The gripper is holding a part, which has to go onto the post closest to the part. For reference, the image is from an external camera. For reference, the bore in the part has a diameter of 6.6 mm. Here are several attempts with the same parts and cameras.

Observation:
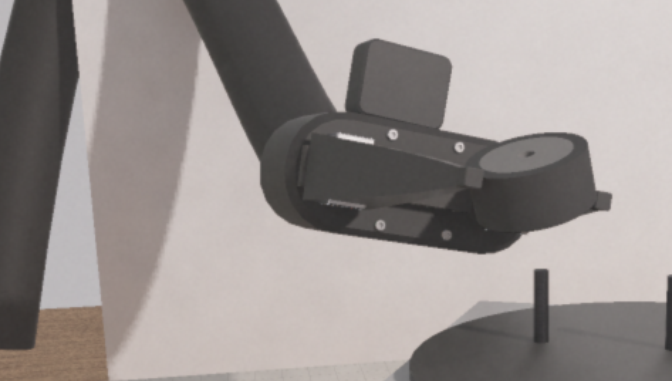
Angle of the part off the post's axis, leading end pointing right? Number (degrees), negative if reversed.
11
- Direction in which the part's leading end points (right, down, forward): [0.19, 0.87, 0.45]

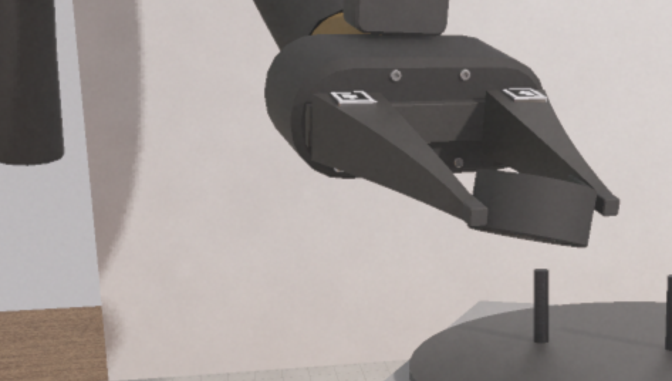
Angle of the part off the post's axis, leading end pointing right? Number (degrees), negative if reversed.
-10
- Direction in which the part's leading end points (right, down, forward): [-0.17, 0.99, 0.03]
